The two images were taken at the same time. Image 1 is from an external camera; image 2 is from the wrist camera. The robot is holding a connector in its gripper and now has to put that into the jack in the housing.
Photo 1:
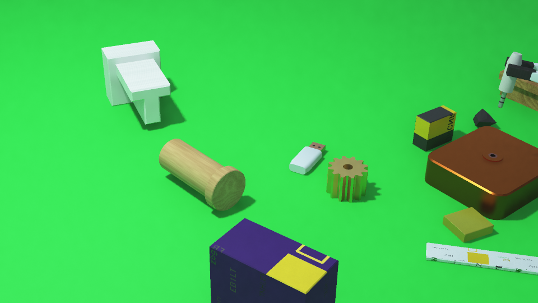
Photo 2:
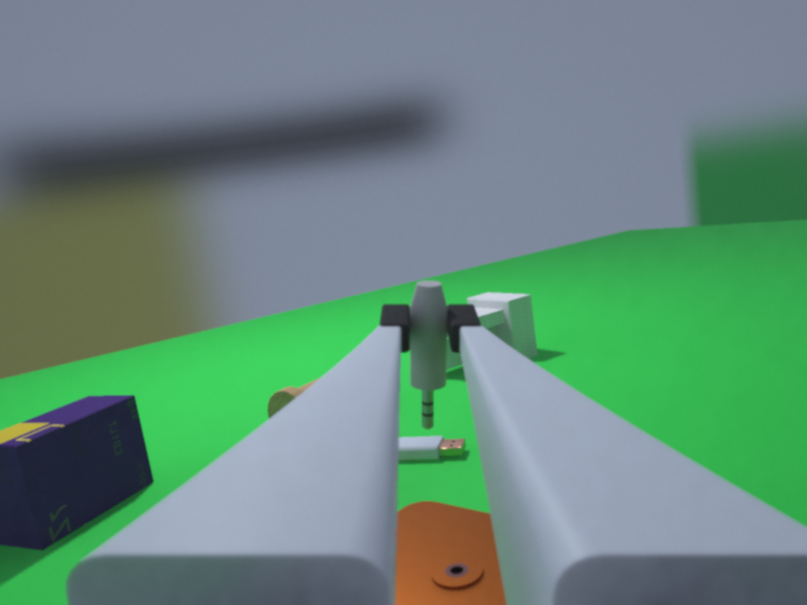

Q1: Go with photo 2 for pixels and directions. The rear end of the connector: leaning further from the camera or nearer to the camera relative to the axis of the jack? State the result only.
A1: Nearer

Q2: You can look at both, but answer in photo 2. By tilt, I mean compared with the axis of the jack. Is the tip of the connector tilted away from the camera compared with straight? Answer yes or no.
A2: yes

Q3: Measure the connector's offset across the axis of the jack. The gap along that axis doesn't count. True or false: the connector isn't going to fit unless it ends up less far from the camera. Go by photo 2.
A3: True

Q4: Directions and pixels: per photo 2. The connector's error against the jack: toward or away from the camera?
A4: Away

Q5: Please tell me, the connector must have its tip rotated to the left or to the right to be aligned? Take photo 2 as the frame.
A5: To the right.

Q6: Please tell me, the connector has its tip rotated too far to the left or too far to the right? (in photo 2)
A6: Too far to the left.
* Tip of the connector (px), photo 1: (499, 107)
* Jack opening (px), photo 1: (492, 155)
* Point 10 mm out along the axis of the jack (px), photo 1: (495, 144)
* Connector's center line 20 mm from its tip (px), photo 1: (507, 83)
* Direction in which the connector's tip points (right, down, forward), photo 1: [-0.17, 0.89, 0.43]
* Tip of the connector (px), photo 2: (427, 427)
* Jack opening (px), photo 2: (456, 570)
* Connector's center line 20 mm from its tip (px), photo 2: (428, 363)
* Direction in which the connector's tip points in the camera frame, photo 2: [0.00, 0.96, 0.28]
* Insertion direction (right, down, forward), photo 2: [0.14, 0.98, 0.16]
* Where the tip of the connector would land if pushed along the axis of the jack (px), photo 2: (448, 566)
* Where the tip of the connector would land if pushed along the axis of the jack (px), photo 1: (489, 156)
